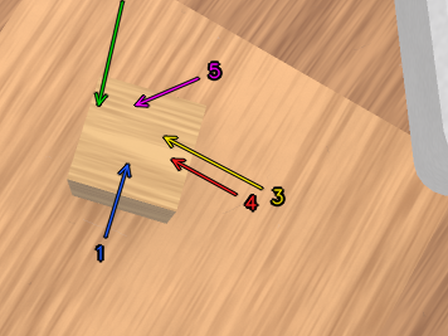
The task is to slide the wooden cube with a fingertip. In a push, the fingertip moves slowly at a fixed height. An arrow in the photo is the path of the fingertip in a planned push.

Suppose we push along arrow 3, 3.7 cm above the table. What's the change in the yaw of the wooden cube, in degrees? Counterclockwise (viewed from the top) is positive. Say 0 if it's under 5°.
23
